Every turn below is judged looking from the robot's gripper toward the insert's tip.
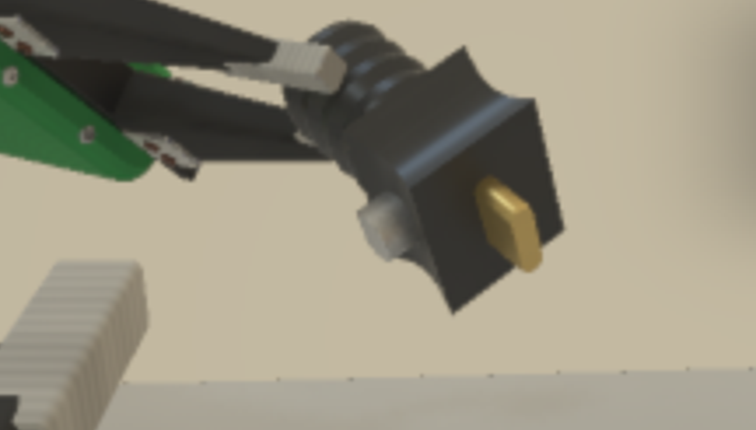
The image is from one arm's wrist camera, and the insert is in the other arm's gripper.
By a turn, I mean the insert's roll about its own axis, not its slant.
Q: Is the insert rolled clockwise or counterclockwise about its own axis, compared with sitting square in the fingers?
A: Counterclockwise
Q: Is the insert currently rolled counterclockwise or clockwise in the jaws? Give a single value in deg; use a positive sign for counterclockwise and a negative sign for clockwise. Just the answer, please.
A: 19
